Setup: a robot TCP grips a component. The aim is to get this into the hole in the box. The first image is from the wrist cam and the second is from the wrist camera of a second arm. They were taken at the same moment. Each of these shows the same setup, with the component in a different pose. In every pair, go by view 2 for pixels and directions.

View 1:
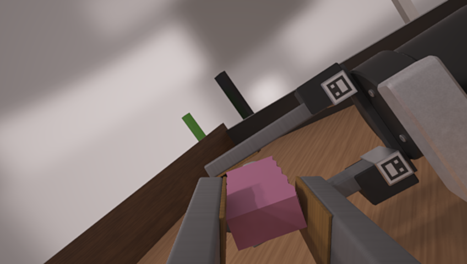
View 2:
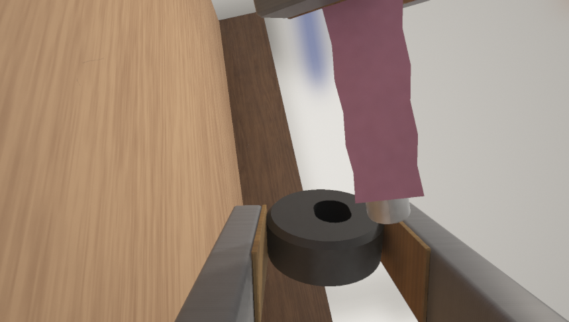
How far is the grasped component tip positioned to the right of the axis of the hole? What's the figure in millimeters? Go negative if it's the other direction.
+17.9
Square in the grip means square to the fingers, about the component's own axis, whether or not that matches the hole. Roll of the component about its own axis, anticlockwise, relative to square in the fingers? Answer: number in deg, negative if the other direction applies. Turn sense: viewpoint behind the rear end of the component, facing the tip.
+19.9
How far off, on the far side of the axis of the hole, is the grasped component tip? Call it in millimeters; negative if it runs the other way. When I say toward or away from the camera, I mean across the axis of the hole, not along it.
-22.1
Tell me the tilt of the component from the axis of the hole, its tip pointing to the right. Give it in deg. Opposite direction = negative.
+11.4
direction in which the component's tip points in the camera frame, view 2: [0.21, 0.94, 0.27]

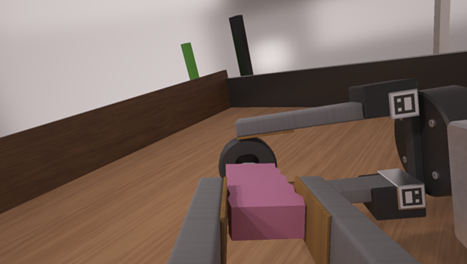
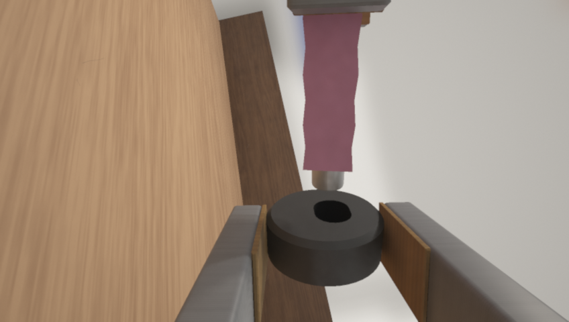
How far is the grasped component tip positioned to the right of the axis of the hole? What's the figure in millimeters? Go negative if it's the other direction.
-1.9
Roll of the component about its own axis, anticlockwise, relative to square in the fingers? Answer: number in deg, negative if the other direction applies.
0.0
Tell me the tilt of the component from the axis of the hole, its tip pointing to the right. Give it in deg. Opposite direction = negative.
-0.4
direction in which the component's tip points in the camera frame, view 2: [0.02, 0.94, 0.35]
